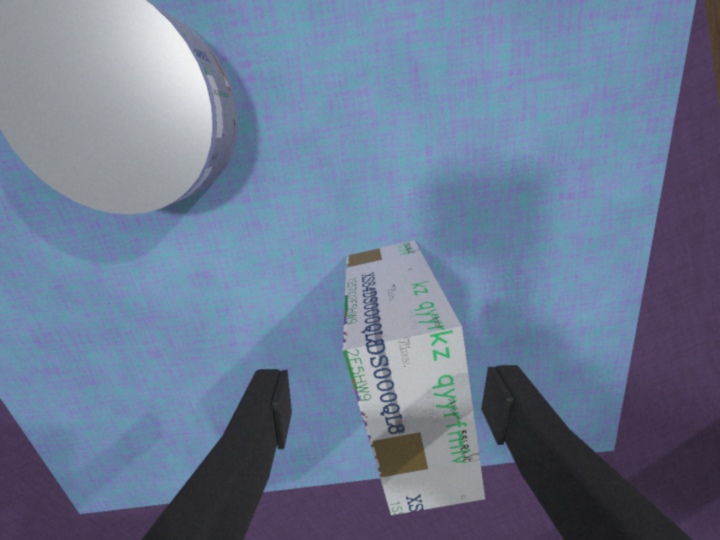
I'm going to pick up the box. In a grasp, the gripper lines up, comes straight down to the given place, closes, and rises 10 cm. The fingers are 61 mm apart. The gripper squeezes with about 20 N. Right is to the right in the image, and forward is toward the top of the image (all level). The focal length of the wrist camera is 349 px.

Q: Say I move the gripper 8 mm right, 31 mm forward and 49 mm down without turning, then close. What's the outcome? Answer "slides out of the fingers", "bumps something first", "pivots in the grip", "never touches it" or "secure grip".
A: never touches it

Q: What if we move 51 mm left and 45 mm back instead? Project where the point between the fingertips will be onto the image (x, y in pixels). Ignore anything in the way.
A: (242, 491)

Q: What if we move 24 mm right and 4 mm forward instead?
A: (465, 378)

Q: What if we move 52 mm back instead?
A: (383, 501)

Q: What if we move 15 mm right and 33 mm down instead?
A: (416, 332)
